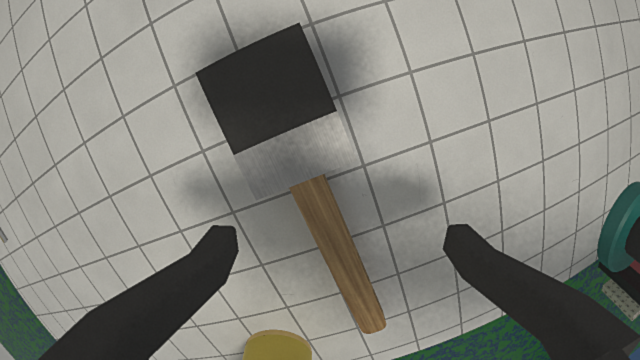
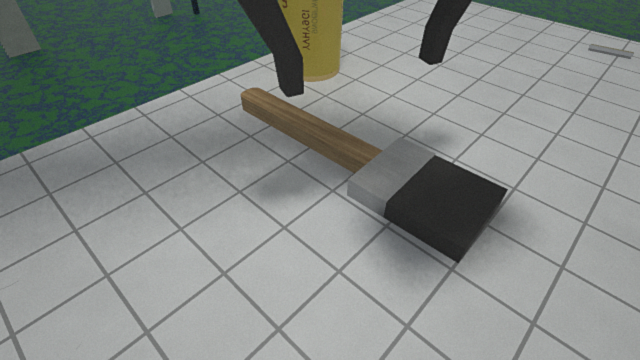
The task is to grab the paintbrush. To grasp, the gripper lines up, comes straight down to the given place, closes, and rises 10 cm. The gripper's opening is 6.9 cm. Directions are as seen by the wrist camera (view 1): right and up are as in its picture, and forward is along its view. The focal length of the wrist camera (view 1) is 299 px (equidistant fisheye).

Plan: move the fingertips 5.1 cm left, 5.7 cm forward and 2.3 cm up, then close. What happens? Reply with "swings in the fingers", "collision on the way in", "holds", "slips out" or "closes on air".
collision on the way in
